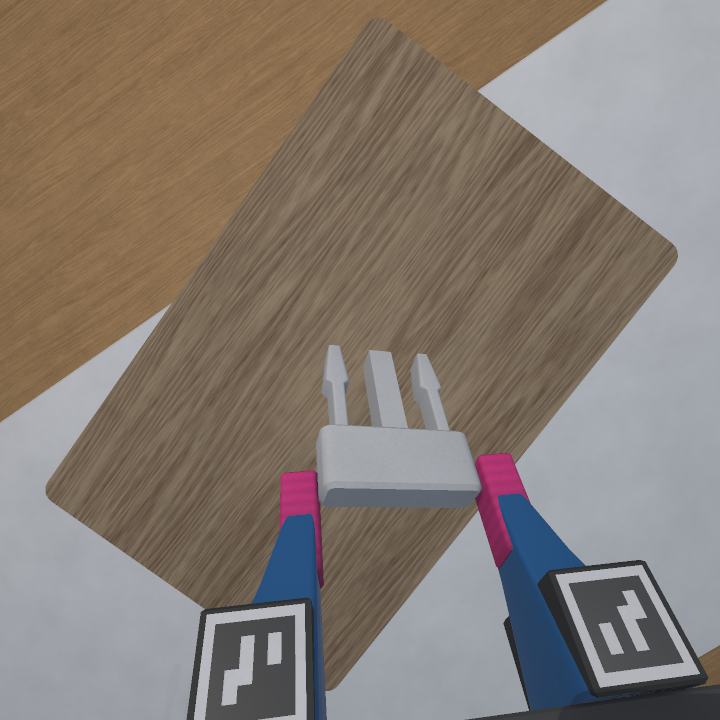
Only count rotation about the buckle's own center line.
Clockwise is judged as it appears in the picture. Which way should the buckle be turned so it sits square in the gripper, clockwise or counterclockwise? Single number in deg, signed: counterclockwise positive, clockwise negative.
+13.0
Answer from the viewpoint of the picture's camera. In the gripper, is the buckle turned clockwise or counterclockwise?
Clockwise
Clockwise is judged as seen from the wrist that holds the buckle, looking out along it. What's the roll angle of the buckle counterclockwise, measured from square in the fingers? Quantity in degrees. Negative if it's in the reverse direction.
-13.0
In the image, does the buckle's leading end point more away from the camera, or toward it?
Away
